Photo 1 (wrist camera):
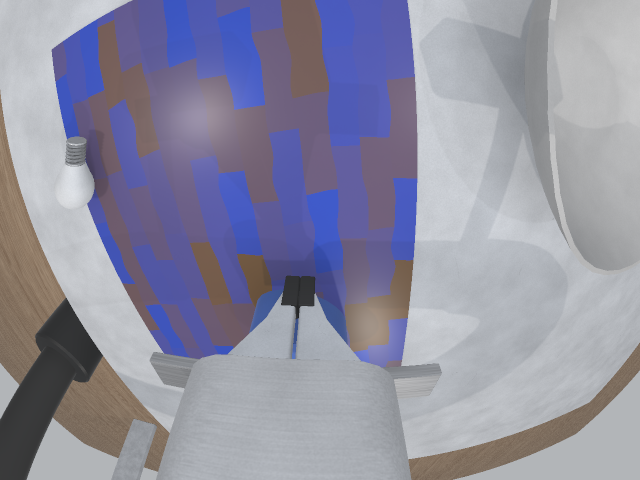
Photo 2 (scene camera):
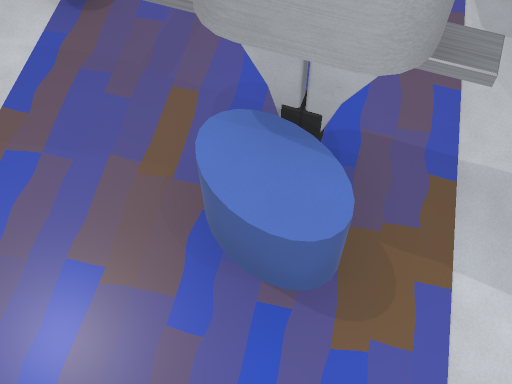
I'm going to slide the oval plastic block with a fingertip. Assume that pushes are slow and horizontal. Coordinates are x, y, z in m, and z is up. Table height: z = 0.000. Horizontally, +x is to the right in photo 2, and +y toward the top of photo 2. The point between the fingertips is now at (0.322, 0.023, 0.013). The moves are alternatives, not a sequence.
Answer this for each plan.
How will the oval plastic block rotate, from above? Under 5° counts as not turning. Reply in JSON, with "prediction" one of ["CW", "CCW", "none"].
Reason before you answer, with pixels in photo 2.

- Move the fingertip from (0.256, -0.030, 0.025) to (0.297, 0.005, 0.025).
Center of mass: (271, 201)
Path: (127, 237) to (240, 158)
Looking along the push, its line passes 0.022 m left of the center of mass.
Pushing on the left turns it clockwise.
Answer: {"prediction": "CW"}

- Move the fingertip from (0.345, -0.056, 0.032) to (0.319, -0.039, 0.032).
Center of mass: (271, 201)
Path: (382, 297) to (300, 251)
Looking along the push, its line passes 0.016 m left of the center of mass.
Pushing on the left turns it clockwise.
Answer: {"prediction": "CW"}

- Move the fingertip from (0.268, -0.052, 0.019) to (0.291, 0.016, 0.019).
Center of mass: (271, 201)
Path: (157, 299) to (228, 143)
Looking along the push, its line passes 0.026 m left of the center of mass.
Pushing on the left turns it clockwise.
Answer: {"prediction": "CW"}
